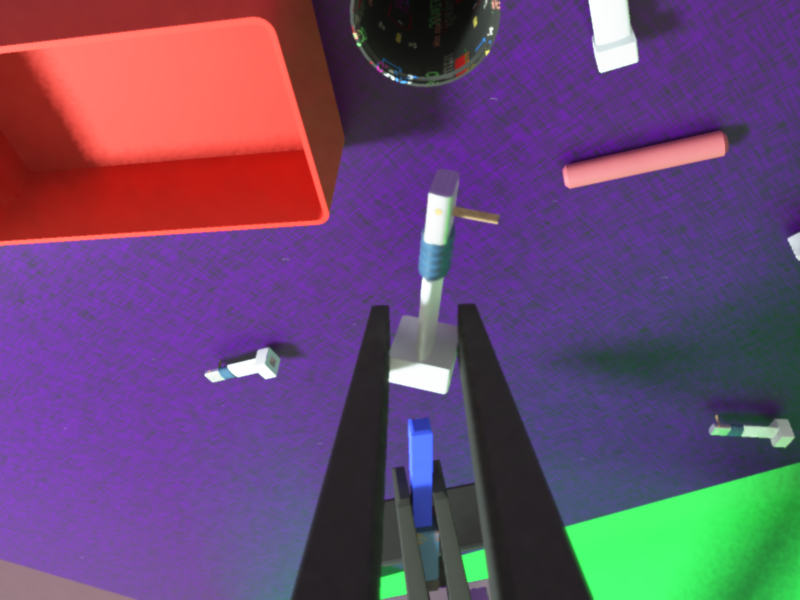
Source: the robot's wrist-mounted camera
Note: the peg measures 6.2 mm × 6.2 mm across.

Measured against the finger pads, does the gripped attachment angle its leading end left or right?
left
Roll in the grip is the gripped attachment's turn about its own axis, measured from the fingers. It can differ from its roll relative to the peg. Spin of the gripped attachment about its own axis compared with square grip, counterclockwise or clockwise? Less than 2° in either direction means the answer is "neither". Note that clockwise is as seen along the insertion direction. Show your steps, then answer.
Across its leading end, its midline runs from [393, 359] to [452, 372]
Square in the fingers, that would run from [392, 364] to [453, 367]
So it's rolled about 14° clockwise
=> clockwise
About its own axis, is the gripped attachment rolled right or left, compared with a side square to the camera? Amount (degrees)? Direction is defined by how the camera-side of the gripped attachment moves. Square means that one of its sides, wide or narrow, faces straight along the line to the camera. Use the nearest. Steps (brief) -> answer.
Across its leading end, its midline runs from [393, 359] to [452, 372]
Square to the camera, that would run from [392, 362] to [453, 369]
So it's rolled about 7° left
=> left, 7°
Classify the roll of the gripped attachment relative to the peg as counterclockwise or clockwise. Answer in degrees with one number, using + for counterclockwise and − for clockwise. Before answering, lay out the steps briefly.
Across its leading end, its midline runs from [393, 359] to [452, 372]
Matched to the peg, that would run from [392, 367] to [452, 364]
So it's rolled about 21° clockwise
=> -21
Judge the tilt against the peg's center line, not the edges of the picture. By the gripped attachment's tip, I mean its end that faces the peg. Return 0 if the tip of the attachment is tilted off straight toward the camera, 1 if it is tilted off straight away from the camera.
1
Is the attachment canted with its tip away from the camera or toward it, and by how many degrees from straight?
Tip away from the camera, 3°
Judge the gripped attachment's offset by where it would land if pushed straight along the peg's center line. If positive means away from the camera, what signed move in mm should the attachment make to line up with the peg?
+4.7 mm
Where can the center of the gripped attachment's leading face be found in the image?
[422, 365]
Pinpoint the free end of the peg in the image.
[420, 424]
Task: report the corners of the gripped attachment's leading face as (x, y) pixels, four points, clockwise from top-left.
[400, 338], [457, 351], [446, 395], [386, 381]
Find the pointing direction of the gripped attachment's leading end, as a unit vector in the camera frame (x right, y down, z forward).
[-0.06, 0.74, 0.67]
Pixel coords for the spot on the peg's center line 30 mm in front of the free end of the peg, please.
[419, 350]
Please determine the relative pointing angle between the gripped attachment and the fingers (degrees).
72°
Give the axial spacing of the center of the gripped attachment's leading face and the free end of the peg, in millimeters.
29.0 mm
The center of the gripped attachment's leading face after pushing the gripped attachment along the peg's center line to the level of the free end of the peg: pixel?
[423, 437]
